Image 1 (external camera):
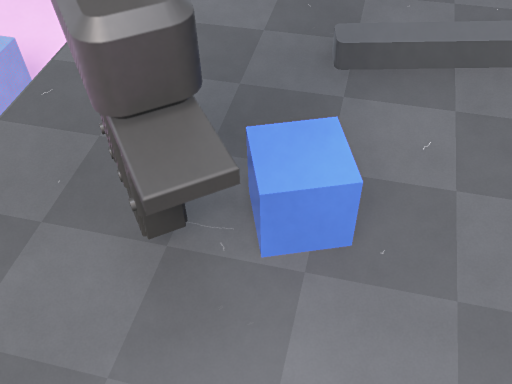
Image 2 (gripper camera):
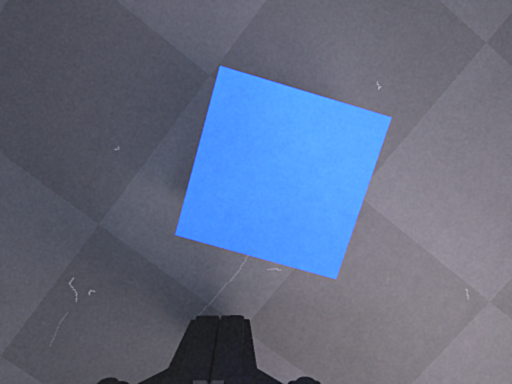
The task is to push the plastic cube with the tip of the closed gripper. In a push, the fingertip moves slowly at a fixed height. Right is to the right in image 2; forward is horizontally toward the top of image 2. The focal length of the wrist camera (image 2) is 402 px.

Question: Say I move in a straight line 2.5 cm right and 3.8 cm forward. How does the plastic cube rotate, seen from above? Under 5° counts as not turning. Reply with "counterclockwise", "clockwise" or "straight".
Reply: counterclockwise

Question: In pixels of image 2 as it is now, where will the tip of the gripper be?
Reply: (304, 224)
